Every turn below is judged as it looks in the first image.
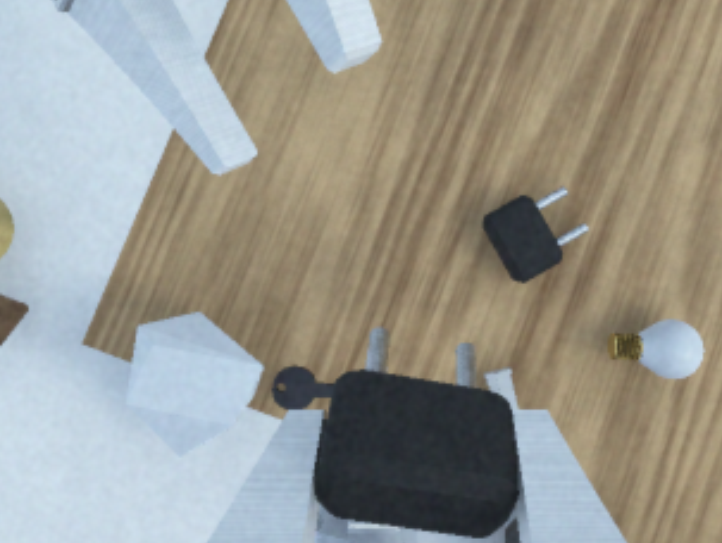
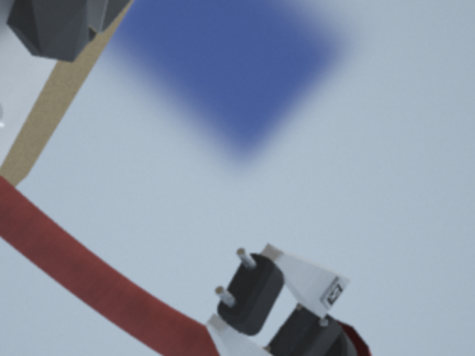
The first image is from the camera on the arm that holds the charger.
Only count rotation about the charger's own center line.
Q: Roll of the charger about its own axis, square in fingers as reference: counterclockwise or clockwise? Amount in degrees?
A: clockwise, 12 deg
